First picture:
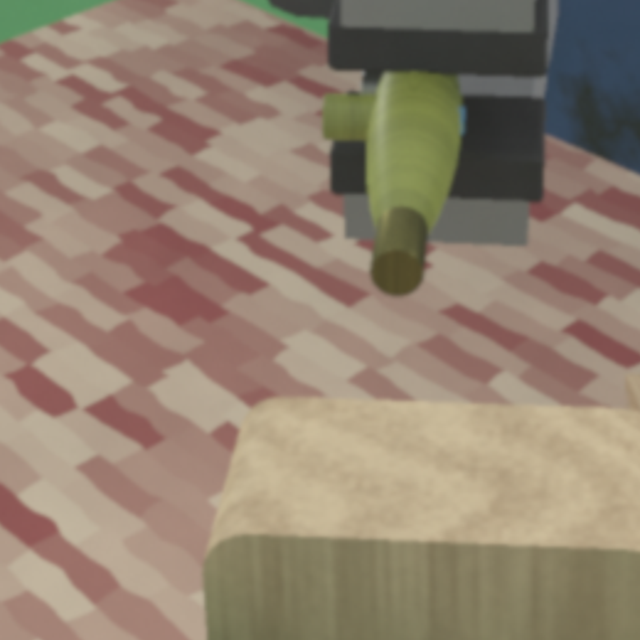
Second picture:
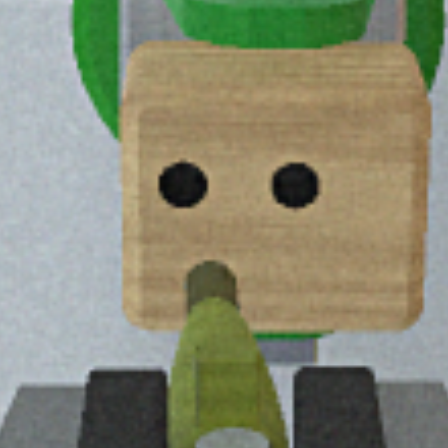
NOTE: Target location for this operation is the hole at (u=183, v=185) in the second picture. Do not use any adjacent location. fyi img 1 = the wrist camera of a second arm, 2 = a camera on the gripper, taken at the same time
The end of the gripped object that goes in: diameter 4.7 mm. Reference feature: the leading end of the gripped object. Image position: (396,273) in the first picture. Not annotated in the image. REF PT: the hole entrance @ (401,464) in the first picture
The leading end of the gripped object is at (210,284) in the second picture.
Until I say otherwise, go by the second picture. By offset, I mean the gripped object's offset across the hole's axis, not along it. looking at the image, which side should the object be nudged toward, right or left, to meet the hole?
left
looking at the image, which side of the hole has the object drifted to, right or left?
right
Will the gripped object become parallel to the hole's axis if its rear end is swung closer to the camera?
No
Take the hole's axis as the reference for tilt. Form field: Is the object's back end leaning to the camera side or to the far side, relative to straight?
The back end leans 2° to the camera side.
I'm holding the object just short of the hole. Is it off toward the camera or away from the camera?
It's off toward the camera.
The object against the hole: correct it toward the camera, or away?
away
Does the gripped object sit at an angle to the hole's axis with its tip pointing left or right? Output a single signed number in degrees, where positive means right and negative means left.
-3
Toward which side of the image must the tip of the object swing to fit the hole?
Right
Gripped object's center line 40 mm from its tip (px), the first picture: (419,90)
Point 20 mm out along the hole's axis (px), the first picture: (422,307)
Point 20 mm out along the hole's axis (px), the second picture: (178,266)
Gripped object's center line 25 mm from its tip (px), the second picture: (223,419)
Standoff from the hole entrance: 30 mm
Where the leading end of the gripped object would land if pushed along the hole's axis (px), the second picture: (212,158)
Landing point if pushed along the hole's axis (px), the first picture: (359,499)
